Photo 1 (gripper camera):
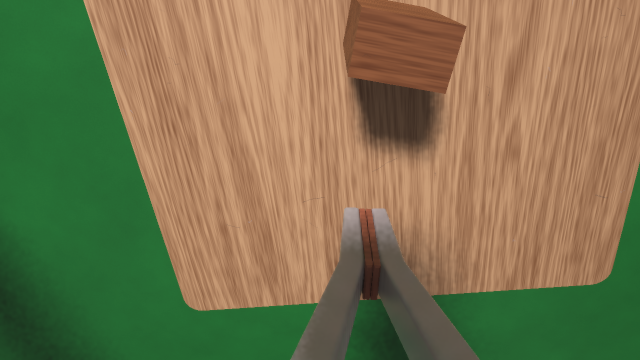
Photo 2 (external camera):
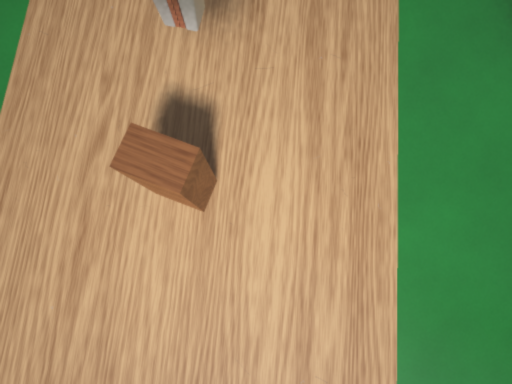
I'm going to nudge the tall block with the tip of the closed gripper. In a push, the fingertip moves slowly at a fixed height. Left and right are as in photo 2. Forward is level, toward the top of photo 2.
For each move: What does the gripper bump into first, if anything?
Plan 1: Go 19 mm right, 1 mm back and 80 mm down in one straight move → Nothing
